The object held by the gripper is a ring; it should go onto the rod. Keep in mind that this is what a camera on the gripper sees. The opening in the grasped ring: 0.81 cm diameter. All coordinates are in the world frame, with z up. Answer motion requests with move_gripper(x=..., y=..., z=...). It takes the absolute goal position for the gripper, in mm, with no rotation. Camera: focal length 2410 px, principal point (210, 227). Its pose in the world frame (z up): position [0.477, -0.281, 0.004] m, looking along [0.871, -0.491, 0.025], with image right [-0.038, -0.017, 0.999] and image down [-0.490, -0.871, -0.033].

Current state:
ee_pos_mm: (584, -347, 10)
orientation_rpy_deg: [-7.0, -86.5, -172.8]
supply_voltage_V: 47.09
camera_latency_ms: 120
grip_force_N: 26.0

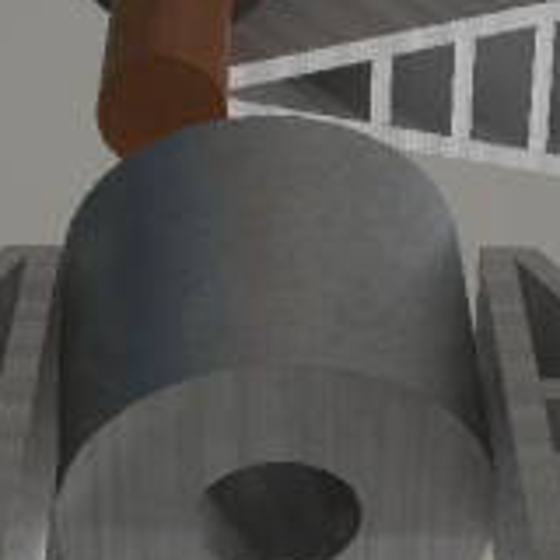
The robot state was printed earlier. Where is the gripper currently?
(584, -347, 10)
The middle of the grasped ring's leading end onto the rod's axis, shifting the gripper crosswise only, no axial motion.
move_gripper(x=584, y=-346, z=4)
